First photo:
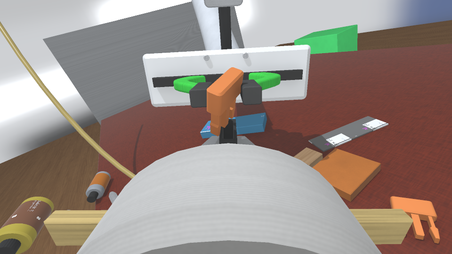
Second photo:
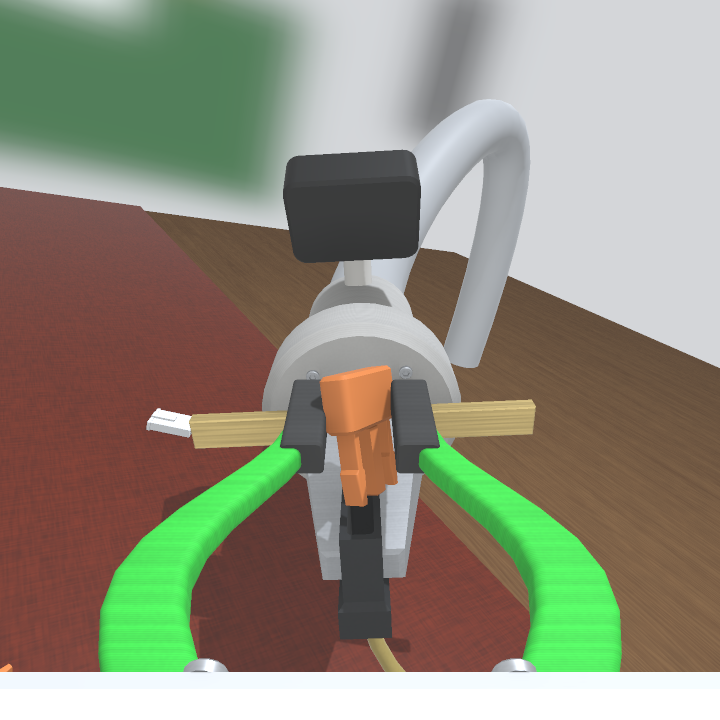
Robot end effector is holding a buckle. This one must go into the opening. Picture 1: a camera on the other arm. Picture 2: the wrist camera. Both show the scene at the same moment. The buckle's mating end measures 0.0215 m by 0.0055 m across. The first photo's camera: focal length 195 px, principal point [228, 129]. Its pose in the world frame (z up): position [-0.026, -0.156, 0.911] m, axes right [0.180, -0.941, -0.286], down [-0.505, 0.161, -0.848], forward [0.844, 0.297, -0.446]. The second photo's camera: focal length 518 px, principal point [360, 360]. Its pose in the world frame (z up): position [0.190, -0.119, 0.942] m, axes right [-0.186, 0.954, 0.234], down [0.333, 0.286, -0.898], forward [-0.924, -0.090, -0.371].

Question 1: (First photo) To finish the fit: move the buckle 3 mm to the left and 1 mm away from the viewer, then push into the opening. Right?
No. That move goes the wrong way. Tilt the buckle's back end 5° to the left and 17° away from the viewer, pivoting on its tip. Turn it 28° anticlockwise, as seen from its back end. Shift the buckle 3 mm to the right and 1 mm away from the viewer. Then slide it straight in.

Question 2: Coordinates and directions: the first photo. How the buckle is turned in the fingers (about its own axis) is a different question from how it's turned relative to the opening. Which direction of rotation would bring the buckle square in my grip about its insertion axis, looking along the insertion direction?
Counterclockwise
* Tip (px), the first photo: [222, 124]
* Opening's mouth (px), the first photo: [228, 128]
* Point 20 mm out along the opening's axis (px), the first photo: [228, 98]
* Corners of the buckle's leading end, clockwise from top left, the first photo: [226, 113], [233, 117], [218, 136], [210, 132]
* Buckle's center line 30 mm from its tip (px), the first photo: [226, 83]
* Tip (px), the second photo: [373, 493]
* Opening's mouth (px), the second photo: [360, 506]
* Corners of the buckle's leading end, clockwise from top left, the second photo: [345, 505], [381, 482], [398, 482], [364, 506]
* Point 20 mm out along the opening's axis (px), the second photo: [356, 438]
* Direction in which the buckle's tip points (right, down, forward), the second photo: [0.13, 0.99, 0.04]
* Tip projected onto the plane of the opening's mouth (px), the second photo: [373, 504]
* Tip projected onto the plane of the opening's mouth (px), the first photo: [222, 129]
